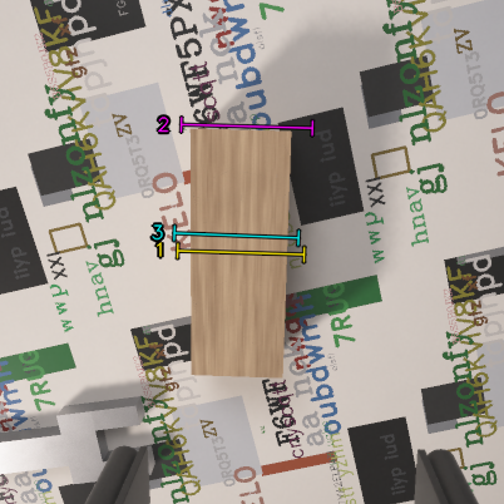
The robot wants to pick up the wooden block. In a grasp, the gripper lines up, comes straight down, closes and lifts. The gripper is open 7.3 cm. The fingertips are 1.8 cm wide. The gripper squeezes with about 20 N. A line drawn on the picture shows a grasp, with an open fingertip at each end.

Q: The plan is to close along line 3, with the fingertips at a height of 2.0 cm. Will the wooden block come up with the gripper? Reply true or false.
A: true
